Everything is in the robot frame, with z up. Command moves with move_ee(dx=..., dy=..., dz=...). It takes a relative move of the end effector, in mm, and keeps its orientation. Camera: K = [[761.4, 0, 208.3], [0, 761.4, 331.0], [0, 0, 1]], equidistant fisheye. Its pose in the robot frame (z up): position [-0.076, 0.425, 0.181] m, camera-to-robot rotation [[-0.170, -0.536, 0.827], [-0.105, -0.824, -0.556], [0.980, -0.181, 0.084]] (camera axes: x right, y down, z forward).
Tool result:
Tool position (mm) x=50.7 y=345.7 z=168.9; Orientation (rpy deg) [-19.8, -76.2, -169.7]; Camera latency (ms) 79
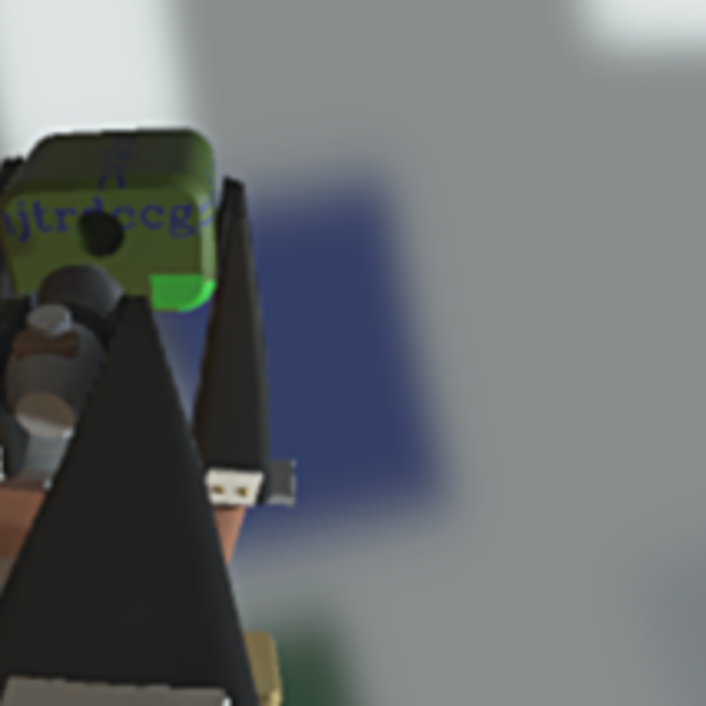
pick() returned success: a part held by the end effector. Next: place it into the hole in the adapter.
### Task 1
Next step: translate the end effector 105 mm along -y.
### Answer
move_ee(dx=0.0, dy=-105.0, dz=0.0)
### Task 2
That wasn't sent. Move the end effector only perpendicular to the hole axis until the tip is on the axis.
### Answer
move_ee(dx=-0.2, dy=5.6, dz=1.2)
